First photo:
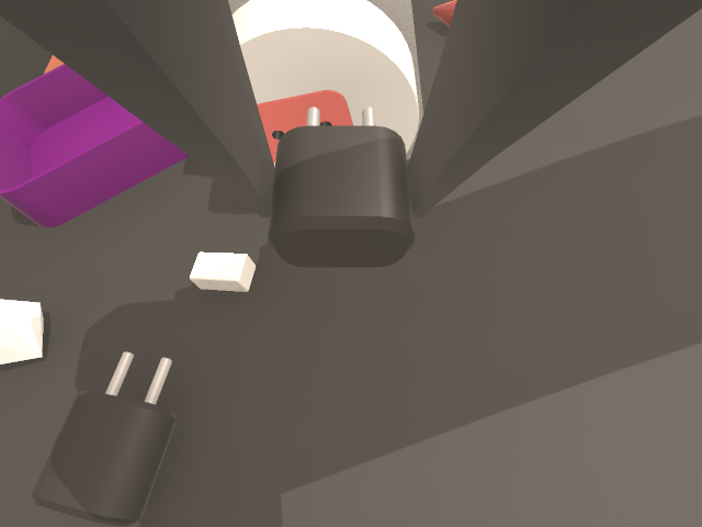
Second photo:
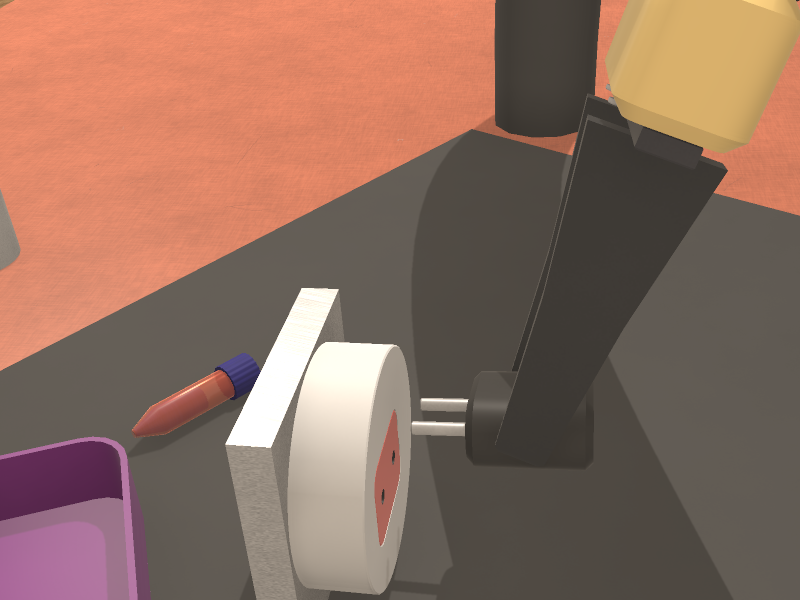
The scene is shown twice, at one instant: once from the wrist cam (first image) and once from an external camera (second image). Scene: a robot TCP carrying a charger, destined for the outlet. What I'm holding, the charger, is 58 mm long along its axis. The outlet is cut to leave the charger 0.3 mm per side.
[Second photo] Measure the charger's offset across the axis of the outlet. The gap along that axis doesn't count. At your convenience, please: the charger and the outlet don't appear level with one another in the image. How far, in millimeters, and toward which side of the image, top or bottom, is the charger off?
Toward the top, 20.5 mm

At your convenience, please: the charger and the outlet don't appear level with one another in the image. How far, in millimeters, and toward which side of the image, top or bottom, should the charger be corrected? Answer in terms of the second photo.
Toward the bottom, 20.5 mm

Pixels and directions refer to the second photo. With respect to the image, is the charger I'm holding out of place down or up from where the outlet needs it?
up

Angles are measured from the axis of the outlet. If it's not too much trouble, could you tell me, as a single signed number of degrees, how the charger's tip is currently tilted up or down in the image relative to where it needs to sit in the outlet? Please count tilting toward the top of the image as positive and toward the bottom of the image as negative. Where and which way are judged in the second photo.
-2°

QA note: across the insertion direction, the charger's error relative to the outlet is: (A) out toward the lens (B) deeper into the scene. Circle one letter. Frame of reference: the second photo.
B

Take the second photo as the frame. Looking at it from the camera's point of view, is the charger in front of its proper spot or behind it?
behind

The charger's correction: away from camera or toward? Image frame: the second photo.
Toward the camera.
